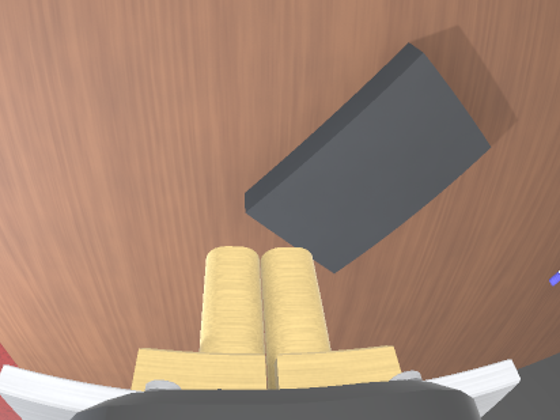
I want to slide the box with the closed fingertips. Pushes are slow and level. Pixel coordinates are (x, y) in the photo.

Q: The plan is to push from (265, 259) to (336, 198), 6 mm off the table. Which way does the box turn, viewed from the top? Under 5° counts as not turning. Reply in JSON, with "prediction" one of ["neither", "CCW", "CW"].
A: {"prediction": "neither"}
